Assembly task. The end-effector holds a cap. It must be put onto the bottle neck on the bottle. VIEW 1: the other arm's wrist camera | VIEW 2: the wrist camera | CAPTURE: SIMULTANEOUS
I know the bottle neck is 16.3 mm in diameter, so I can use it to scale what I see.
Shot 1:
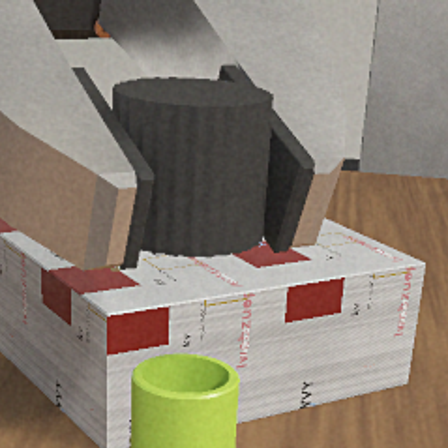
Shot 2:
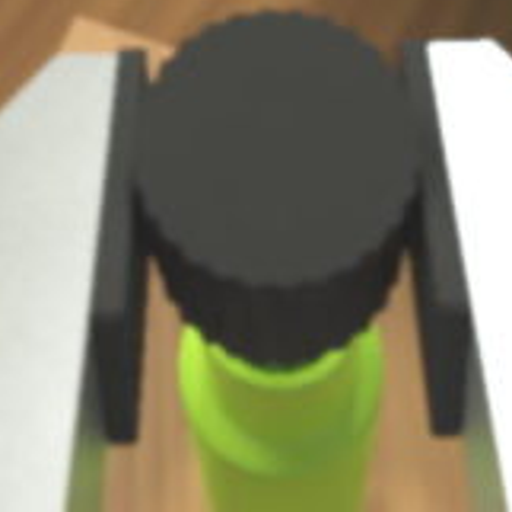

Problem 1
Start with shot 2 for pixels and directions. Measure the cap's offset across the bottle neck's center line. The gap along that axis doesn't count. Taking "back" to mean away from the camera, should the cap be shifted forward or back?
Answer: back
